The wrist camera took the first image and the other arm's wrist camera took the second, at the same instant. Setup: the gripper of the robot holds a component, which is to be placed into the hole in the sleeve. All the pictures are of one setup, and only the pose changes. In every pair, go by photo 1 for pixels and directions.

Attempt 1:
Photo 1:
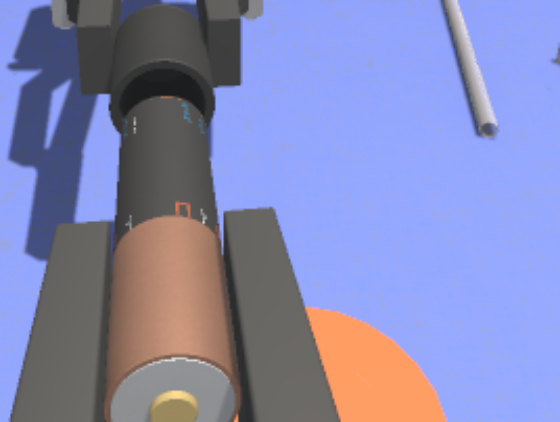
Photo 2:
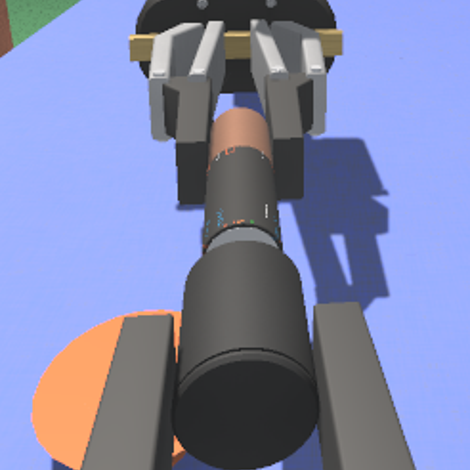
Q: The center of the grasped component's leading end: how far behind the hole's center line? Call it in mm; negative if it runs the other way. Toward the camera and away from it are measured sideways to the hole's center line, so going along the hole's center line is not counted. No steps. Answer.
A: 0.0

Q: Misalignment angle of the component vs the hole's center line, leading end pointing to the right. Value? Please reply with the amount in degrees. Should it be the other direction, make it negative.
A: 0.0

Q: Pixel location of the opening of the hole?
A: (162, 106)

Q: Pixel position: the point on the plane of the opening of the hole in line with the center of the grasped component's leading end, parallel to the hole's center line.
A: (162, 106)

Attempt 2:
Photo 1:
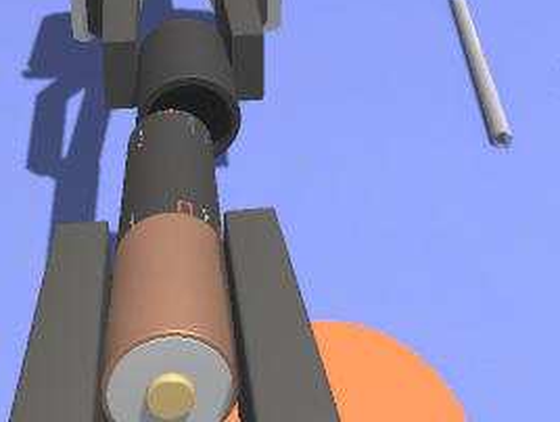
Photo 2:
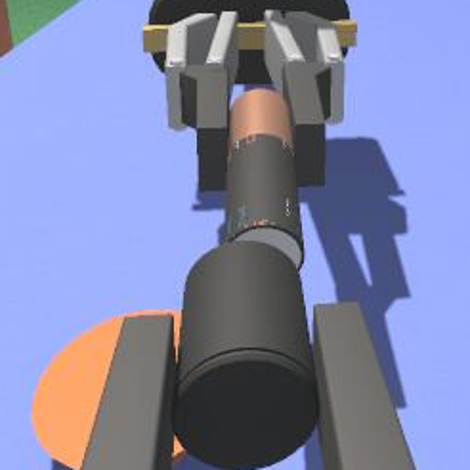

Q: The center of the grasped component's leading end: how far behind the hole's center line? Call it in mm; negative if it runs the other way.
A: -0.5

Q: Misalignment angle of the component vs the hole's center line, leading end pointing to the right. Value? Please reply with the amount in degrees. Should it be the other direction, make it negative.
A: +1.3

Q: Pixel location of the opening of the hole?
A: (189, 122)

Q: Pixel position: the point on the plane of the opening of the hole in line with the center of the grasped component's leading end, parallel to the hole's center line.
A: (168, 122)

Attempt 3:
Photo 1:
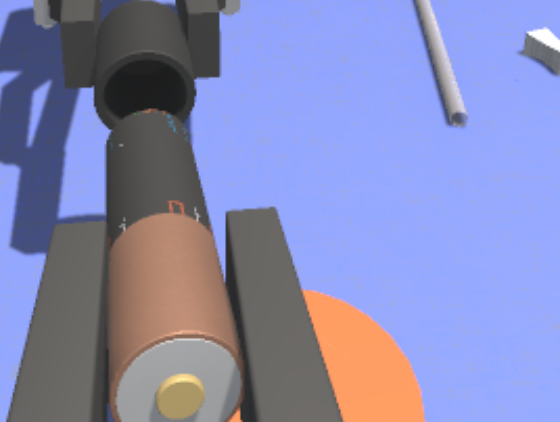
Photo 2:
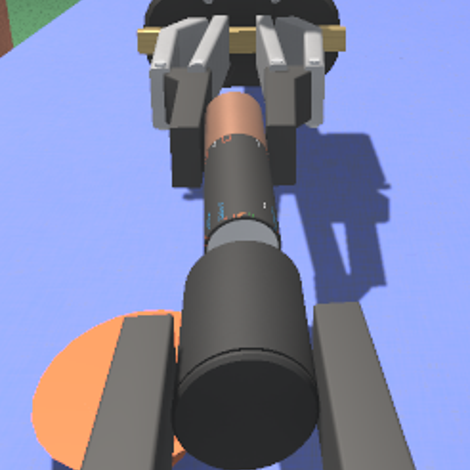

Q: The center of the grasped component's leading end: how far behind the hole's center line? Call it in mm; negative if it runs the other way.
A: +2.7

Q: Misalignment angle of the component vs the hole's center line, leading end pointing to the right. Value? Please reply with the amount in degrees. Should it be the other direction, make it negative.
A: -1.9

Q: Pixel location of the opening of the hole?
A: (145, 96)

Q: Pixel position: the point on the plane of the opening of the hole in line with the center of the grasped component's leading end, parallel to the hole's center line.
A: (145, 105)

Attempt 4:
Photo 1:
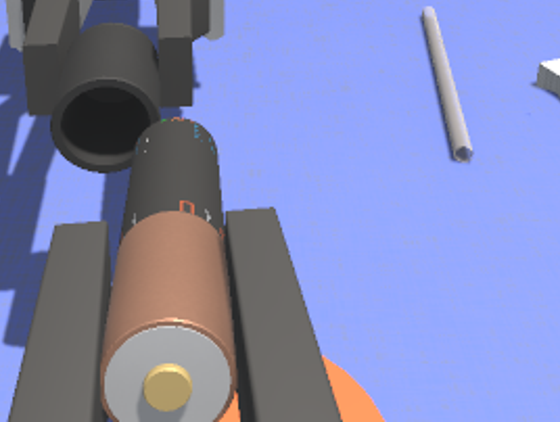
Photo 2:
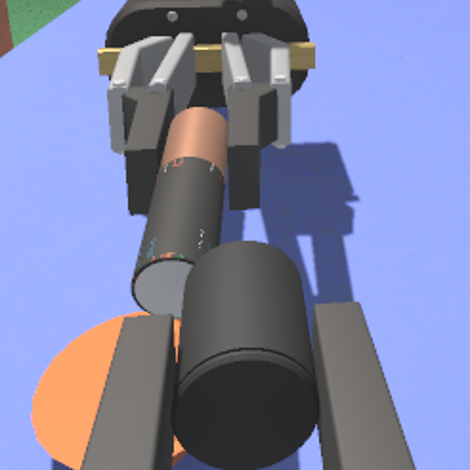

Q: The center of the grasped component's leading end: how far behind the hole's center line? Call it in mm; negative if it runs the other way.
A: +4.1

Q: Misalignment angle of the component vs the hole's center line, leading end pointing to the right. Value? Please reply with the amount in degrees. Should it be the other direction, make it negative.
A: +3.3

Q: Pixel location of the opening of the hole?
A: (105, 126)

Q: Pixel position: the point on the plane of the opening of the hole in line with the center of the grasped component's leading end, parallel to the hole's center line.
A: (174, 139)

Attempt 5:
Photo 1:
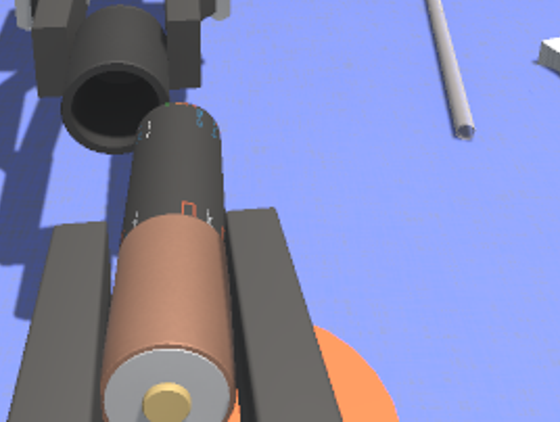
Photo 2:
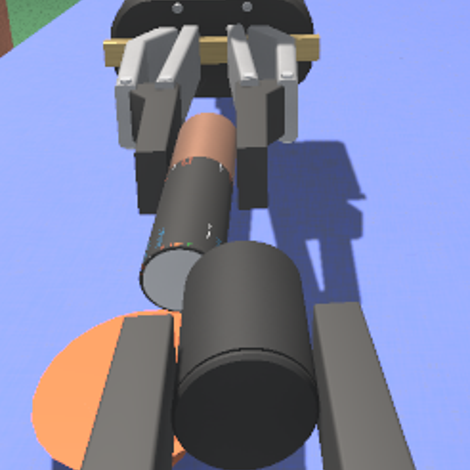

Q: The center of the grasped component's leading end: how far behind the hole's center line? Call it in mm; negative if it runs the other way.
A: +3.1

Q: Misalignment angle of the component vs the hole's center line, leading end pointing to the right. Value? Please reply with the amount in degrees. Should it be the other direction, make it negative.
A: +3.8

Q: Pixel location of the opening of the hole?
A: (115, 109)

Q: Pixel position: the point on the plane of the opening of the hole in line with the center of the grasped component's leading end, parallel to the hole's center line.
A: (177, 118)

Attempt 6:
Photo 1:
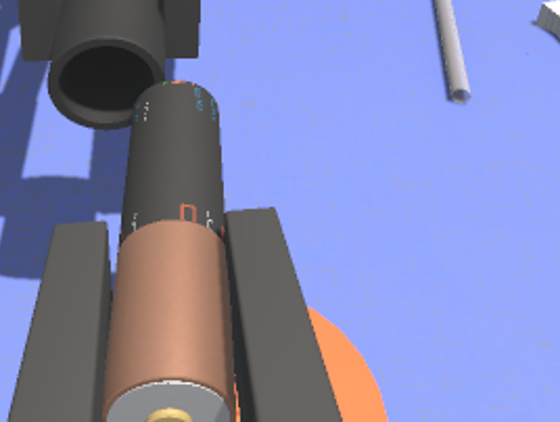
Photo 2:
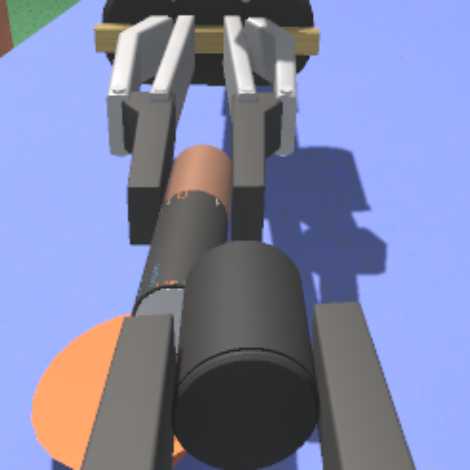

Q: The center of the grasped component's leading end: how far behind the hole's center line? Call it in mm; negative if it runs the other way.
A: +8.4

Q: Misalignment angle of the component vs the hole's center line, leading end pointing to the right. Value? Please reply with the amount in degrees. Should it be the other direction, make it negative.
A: +3.0

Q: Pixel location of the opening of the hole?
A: (106, 85)

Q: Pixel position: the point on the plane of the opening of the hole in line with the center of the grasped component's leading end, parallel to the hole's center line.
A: (176, 112)
